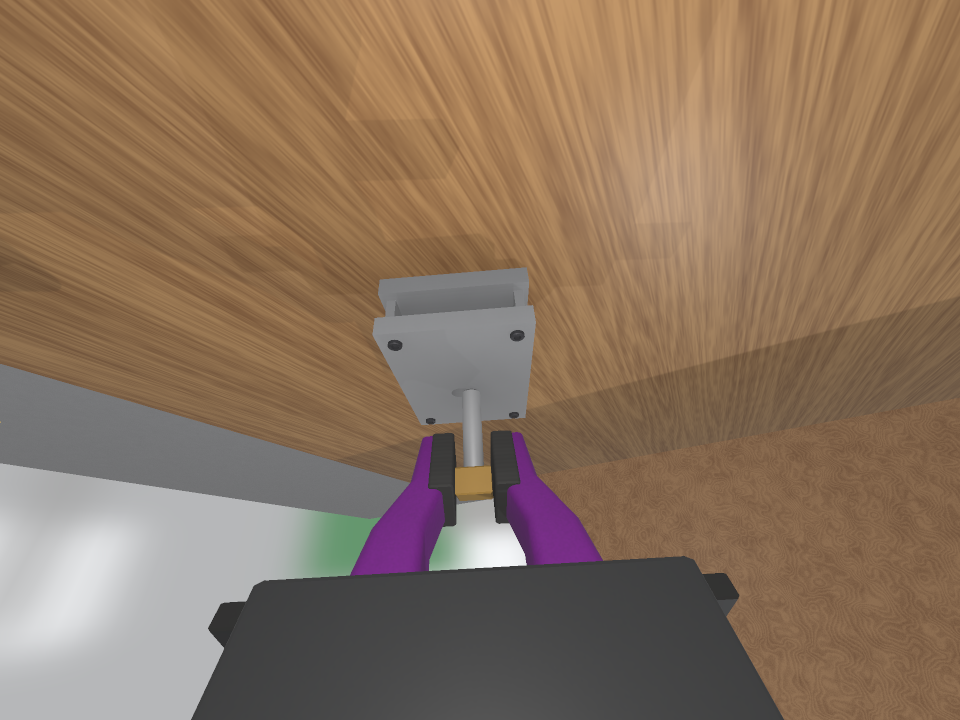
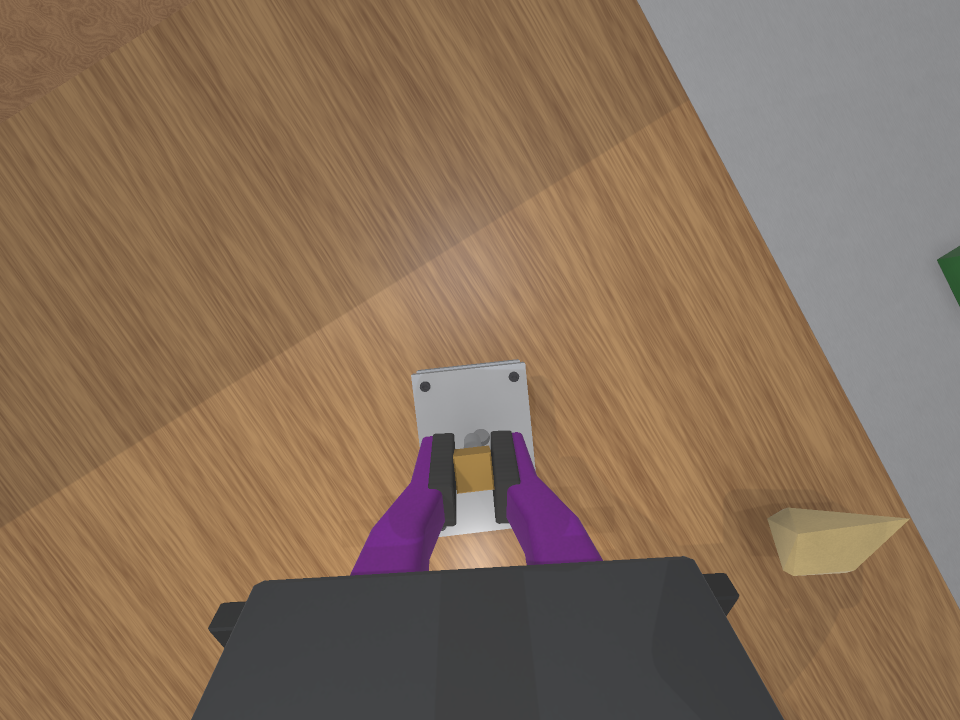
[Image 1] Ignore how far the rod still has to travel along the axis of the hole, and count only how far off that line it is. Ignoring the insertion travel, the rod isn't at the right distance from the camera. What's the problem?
It's too close to the camera.
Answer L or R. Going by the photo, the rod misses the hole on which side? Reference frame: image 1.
R
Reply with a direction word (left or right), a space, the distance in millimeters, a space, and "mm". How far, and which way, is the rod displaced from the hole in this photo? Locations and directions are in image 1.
right 3.8 mm
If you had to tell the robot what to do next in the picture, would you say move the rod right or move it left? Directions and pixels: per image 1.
I'd say move it left.
